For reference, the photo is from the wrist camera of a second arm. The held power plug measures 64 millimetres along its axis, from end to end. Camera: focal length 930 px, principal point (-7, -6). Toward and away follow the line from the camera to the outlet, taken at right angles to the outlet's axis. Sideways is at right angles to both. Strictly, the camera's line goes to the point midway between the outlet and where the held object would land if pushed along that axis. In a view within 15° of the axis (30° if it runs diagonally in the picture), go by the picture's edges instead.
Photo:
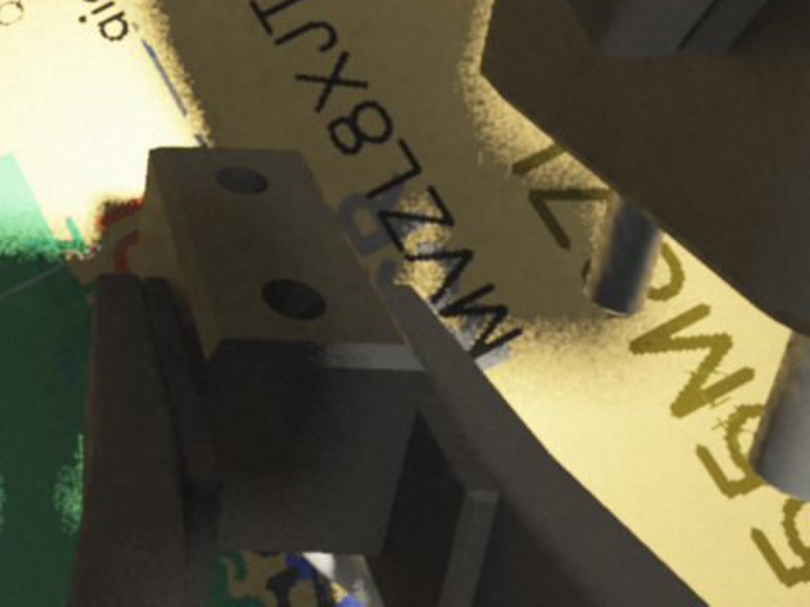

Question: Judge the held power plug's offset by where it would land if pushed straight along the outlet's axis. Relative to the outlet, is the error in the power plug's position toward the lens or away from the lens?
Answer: Toward the lens
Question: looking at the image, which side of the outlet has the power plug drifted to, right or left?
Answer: right
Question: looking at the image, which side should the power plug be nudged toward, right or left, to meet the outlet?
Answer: left
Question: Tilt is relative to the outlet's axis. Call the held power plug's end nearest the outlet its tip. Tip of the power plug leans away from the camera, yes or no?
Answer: No
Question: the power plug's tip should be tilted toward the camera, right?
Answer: no
